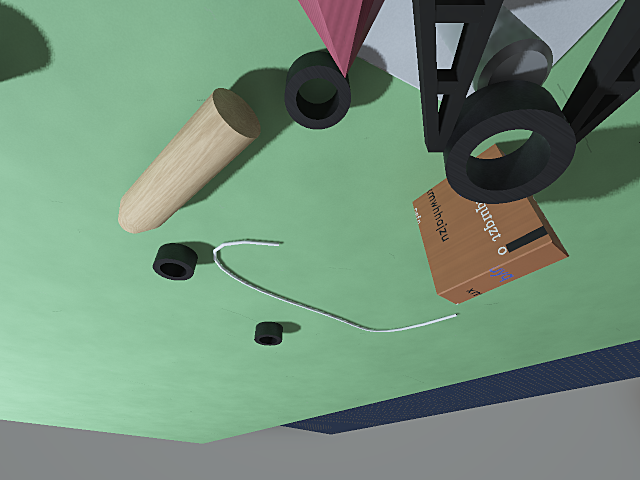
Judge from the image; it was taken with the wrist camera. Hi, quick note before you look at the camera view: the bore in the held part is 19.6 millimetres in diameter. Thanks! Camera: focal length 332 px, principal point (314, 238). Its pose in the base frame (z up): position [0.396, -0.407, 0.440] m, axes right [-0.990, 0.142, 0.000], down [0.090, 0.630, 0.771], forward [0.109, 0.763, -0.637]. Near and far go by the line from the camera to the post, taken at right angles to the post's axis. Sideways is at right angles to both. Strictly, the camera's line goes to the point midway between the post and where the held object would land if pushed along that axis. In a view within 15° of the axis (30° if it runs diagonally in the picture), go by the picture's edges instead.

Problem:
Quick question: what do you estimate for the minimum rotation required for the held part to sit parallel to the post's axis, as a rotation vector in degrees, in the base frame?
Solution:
[-2, -9, 0]

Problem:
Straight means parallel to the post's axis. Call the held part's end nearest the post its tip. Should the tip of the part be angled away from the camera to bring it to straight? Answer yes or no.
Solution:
no

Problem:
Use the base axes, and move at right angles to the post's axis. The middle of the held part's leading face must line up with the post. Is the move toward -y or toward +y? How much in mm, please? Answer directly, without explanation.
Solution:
-y, 13.7 mm

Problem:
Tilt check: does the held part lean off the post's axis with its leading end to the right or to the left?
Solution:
right

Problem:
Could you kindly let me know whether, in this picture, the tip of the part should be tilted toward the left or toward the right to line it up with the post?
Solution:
The tip should be tilted toward the left.

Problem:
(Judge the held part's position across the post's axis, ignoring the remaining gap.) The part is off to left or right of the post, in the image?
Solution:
Left

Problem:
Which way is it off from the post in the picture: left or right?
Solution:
Left

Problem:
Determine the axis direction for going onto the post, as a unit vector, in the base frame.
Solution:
[0.00, 0.00, -1.00]

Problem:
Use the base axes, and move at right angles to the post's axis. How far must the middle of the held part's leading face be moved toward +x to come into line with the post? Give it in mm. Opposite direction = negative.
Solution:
-2.5

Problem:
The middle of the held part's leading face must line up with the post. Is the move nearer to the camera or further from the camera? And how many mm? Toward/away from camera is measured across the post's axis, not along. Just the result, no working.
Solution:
nearer, 8.9 mm

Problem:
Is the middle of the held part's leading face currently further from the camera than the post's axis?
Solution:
yes
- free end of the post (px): (516, 79)
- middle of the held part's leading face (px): (496, 131)
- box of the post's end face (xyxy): [487, 50, 547, 105]
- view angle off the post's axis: 37.4°
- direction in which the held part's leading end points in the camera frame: [0.16, -0.76, 0.63]
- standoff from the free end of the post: 2.5 mm
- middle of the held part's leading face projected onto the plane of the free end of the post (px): (493, 126)
